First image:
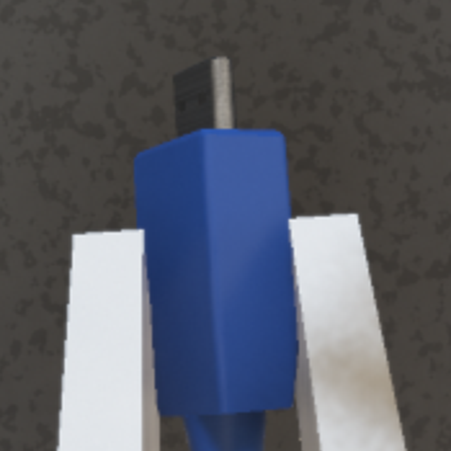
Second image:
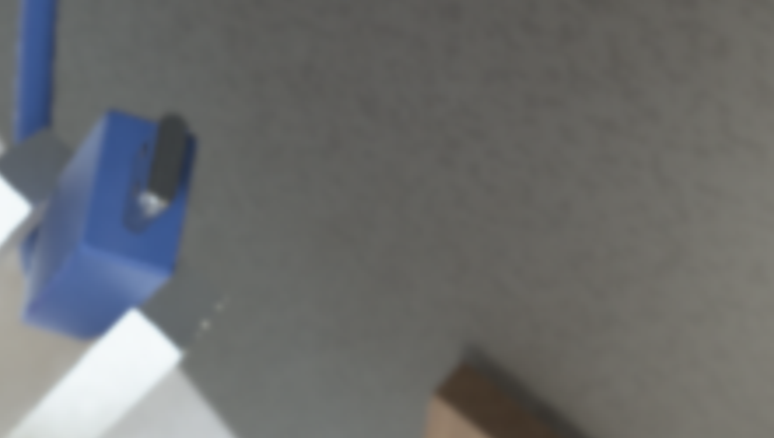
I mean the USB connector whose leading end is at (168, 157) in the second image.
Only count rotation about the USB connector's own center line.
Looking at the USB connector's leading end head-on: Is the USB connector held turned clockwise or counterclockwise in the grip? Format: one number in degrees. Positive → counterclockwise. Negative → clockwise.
31
